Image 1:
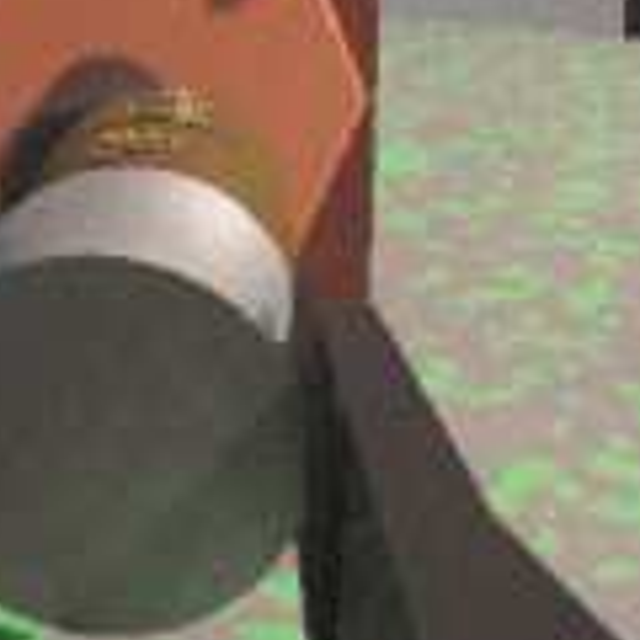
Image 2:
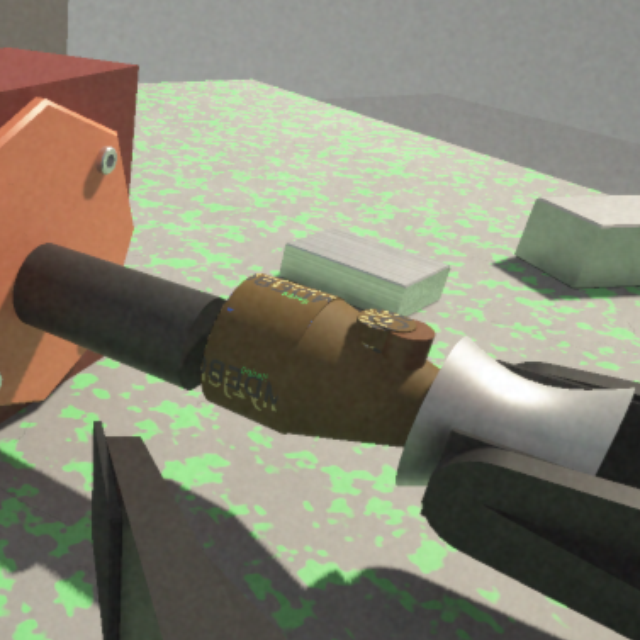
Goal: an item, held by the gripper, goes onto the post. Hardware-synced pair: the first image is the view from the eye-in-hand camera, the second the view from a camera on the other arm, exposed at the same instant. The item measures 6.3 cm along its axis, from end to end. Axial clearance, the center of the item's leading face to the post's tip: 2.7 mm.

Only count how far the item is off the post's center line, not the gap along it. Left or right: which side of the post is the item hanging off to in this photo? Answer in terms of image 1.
right
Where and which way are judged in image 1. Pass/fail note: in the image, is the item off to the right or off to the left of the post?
Off to the right
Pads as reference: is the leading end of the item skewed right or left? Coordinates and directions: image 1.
right
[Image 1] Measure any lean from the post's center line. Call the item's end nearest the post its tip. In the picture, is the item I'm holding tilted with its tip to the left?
No
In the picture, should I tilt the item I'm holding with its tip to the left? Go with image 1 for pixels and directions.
Yes
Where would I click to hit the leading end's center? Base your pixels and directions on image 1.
[163, 212]
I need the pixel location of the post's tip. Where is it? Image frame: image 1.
[82, 192]
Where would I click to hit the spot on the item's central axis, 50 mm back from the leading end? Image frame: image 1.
[118, 382]
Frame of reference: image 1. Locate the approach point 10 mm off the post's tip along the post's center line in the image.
[75, 215]
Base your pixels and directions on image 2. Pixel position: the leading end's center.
[237, 339]
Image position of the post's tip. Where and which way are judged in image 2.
[205, 344]
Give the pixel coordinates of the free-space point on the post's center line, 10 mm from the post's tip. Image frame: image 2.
[250, 361]
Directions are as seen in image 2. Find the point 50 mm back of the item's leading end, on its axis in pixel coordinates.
[498, 437]
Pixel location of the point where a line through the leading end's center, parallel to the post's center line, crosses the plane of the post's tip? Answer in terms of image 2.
[226, 335]
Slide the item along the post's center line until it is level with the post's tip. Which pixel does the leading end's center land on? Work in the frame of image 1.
[164, 206]
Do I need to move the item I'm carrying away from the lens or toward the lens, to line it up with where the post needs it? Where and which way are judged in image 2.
I need to move it toward the lens.
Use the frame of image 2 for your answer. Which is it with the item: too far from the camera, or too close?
Too far from the camera, 9.1 mm.
